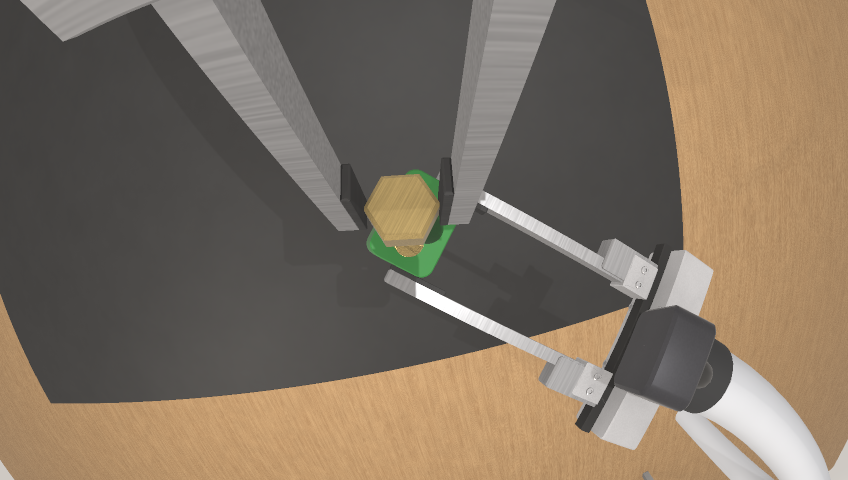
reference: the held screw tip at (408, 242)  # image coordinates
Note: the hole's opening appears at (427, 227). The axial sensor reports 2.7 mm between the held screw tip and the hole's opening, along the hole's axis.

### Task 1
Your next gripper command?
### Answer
Tilt the held screw's back end 11° right and 13° down in the image, pivoting on its tip. Move the held screw 8.1 mm right and 6.2 mm up in the image. Then guide it straight in.

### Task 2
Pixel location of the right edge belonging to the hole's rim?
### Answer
(443, 227)

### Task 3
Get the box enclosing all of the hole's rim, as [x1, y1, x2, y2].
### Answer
[411, 211, 443, 243]

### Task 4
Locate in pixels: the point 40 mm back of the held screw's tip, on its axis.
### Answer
(403, 213)

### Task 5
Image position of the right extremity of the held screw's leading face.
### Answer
(423, 242)

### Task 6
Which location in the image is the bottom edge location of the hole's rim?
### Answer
(427, 243)

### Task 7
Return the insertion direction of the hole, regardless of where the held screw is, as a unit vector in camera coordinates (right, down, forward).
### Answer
[-0.20, -0.01, 0.98]

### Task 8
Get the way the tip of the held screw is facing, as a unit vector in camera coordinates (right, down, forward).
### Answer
[0.00, 0.22, 0.98]

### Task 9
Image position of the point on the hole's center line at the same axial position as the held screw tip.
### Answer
(429, 227)

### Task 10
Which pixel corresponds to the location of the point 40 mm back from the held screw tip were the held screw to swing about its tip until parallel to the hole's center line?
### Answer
(430, 244)

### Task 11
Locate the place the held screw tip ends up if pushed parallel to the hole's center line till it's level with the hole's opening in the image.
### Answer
(407, 242)
